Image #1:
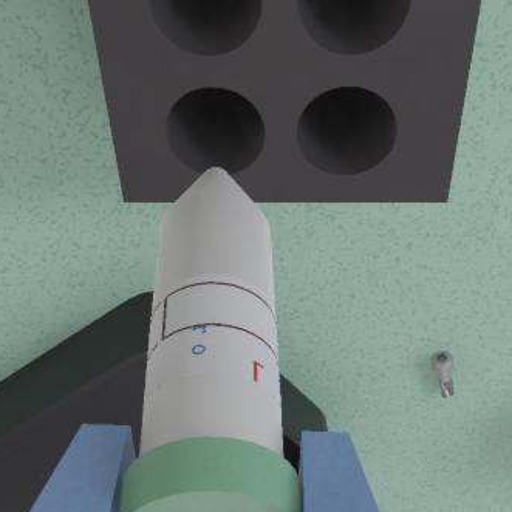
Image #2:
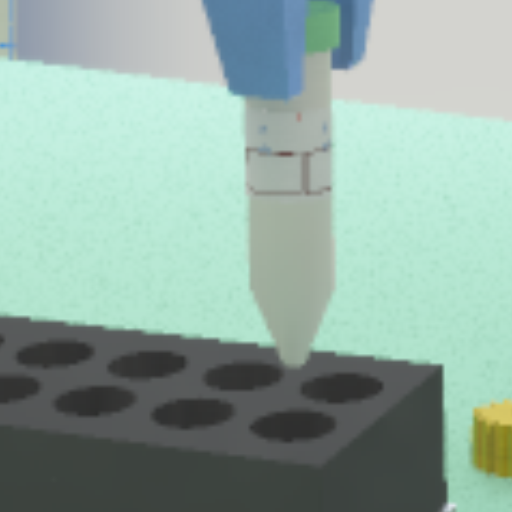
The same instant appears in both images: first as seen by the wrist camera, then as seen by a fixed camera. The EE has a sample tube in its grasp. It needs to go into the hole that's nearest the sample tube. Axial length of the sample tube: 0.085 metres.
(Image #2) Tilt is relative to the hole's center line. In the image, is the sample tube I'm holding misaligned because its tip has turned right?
No
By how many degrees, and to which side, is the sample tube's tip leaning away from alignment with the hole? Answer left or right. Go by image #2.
1.8 degrees, left
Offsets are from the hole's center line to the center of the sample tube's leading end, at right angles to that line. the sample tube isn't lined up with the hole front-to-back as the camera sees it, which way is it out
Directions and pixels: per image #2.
back, away from the camera
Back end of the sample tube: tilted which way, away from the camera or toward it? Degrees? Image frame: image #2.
Away from the camera, 2.8°
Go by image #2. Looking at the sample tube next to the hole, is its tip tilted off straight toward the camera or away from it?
Its tip is tilted off toward the camera.
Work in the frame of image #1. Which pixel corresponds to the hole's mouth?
[215, 133]
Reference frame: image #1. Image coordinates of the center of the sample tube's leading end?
[215, 178]
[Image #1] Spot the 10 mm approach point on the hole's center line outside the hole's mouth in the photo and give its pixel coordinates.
[212, 159]
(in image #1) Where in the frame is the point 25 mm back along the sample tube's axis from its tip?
[214, 257]
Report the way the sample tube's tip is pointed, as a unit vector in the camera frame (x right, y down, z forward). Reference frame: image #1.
[-0.04, -0.74, 0.67]
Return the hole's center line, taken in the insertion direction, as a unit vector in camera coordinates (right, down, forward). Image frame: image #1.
[0.02, -0.73, 0.68]
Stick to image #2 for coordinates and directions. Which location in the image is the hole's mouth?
[293, 425]
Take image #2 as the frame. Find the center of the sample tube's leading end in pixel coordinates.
[294, 363]
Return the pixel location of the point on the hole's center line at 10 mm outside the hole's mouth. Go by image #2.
[291, 387]
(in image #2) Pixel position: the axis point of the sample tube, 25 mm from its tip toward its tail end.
[291, 263]
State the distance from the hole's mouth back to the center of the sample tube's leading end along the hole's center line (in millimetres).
15.9
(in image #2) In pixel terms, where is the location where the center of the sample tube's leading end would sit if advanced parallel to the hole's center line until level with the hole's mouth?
[297, 424]
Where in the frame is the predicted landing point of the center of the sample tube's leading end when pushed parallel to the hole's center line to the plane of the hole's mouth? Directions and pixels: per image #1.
[220, 136]
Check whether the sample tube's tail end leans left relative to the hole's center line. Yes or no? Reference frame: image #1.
no
